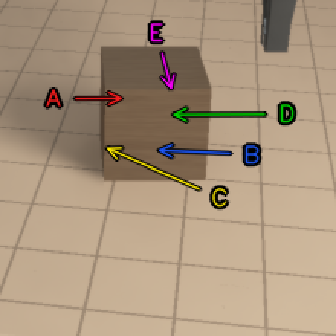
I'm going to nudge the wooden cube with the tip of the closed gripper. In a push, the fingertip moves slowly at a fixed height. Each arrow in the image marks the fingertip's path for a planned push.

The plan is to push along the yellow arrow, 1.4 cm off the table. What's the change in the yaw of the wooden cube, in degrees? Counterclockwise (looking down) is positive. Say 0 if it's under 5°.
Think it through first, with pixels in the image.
The push goes from (199, 189) to (108, 148).
In the image, it goes mostly left.
The center of mass is at (151, 111). Projected to the push's height, it's at (151, 135).
The push's line passes below the center of mass.
Pushing left, below the center of mass, turns it clockwise.
Answer: -29
